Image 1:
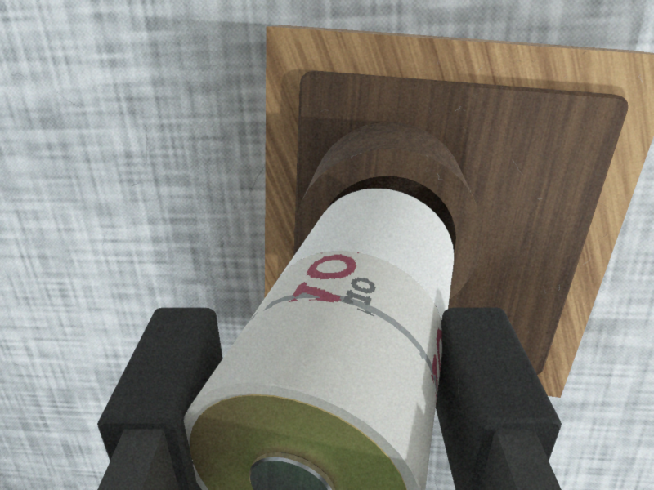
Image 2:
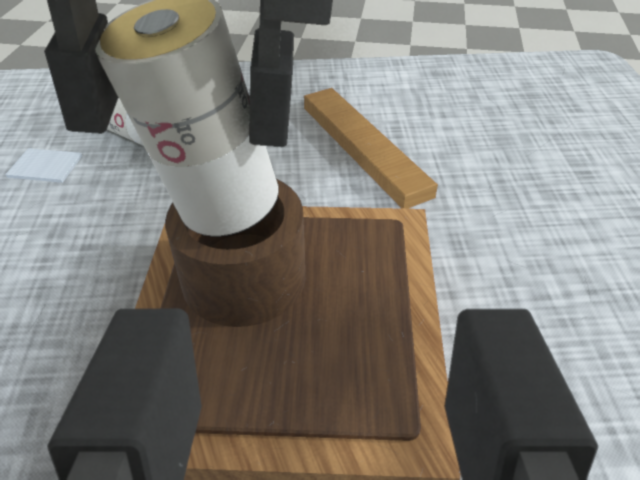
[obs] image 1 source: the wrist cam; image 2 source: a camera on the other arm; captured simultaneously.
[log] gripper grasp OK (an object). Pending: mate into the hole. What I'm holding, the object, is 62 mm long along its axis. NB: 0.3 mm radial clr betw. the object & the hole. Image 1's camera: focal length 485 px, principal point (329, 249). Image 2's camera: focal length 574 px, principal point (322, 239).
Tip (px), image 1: (381, 253)
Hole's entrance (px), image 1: (386, 241)
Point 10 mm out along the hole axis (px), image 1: (385, 259)
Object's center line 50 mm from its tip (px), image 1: (318, 416)
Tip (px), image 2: (229, 198)
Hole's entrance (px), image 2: (234, 214)
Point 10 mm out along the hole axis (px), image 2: (231, 191)
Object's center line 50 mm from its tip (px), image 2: (173, 64)
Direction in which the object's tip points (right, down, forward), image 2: [0.17, 0.65, 0.74]
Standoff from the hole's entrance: 7 mm
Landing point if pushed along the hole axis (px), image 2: (231, 214)
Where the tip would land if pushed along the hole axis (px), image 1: (381, 241)
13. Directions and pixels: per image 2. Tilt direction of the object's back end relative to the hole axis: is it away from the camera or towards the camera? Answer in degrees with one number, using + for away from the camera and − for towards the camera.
-2
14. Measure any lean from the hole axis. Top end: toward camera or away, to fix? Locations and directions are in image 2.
away
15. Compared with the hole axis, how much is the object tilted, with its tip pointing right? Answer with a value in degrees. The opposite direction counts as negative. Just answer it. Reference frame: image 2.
+10
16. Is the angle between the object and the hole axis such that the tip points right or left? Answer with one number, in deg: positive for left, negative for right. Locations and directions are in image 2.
-10
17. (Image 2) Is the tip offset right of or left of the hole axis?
Left
